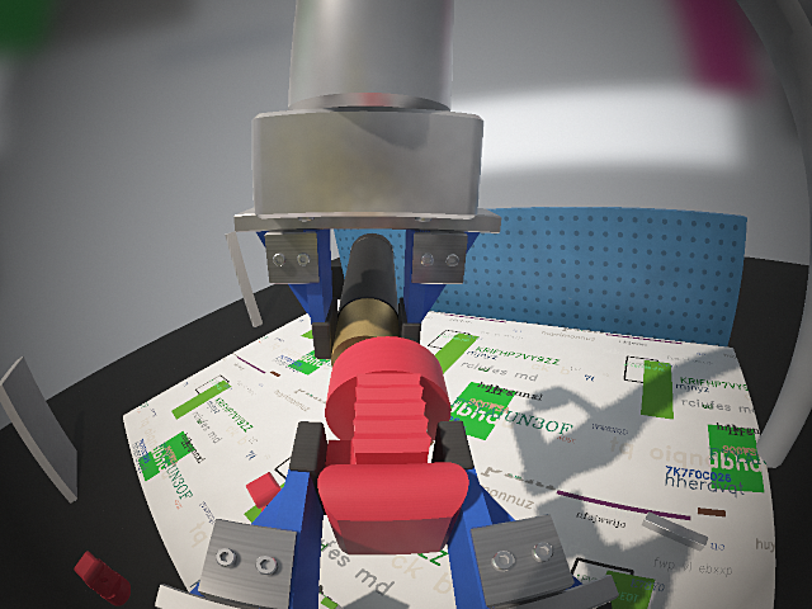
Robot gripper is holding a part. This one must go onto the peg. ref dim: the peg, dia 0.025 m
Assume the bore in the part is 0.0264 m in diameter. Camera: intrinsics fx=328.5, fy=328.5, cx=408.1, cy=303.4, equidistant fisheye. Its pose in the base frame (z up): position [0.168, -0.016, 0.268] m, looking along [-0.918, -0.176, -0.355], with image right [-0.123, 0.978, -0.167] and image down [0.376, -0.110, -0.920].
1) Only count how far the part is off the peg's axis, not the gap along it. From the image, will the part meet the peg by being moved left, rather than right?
Yes
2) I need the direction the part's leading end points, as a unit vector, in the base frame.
[-0.97, -0.17, 0.14]
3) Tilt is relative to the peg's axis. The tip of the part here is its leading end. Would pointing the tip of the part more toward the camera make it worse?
No
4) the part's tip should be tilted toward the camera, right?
yes
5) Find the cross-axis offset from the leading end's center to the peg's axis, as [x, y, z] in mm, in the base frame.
[1.3, -6.9, 0.7]
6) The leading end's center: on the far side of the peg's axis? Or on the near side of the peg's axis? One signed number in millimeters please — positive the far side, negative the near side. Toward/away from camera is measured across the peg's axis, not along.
-0.8
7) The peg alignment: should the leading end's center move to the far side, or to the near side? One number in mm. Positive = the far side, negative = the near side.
0.8
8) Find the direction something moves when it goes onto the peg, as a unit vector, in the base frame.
[-0.97, -0.17, 0.19]
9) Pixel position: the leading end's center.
(387,382)
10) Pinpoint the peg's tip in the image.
(366,364)
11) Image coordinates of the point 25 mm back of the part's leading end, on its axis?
(389,443)
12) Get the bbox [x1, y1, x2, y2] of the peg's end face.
[331, 336, 401, 388]
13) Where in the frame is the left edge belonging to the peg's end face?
(331,363)
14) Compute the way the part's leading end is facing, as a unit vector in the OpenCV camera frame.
[-0.07, -0.48, 0.88]
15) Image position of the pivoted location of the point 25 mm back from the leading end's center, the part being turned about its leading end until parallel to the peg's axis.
(389,445)
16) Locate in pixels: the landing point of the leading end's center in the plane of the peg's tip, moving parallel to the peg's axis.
(386,362)
